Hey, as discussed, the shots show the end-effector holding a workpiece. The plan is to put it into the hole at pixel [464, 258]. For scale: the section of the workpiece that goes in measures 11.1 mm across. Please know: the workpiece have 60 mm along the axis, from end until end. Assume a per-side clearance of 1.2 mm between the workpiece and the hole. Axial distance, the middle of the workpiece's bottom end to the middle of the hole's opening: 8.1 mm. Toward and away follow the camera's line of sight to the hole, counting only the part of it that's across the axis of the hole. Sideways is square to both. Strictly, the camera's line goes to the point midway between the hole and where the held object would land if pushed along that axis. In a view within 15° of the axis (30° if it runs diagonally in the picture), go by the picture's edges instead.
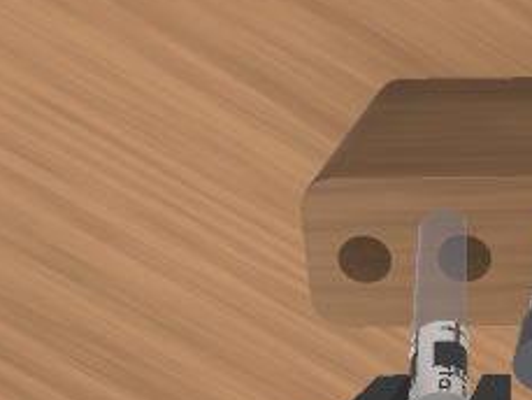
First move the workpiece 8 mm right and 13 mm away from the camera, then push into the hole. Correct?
Not yet. Tilt the workpiece's tail end 17° left and 7° towards the camera, pivoting on its tip. Then make that move, and guide it straight in.
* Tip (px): [443, 225]
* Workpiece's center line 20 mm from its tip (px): [441, 299]
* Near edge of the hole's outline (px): [473, 236]
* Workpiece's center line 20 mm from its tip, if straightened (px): [417, 285]
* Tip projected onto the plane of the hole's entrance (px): [452, 204]
